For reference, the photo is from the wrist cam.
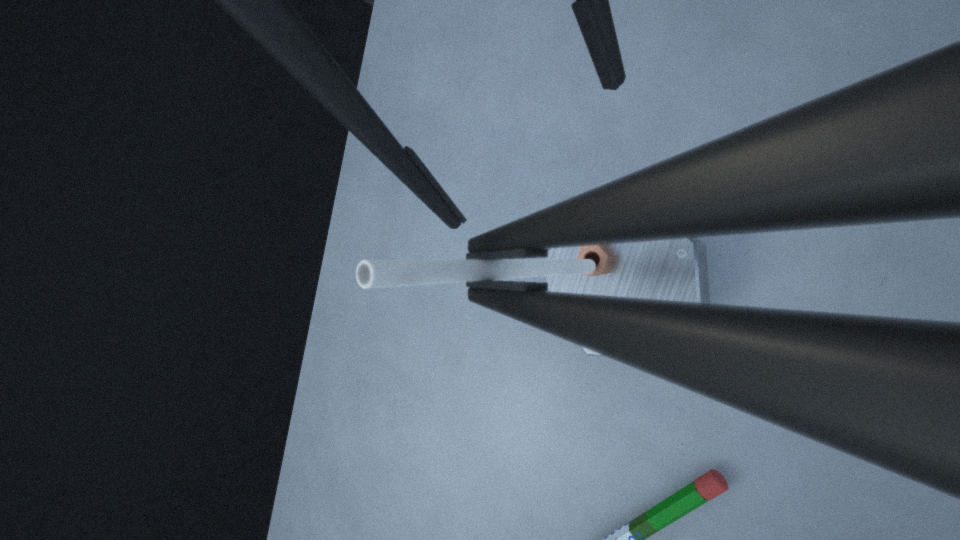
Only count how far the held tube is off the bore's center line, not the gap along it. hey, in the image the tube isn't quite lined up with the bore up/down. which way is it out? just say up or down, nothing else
down
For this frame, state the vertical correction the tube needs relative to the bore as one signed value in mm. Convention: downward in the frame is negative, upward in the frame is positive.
+3 mm
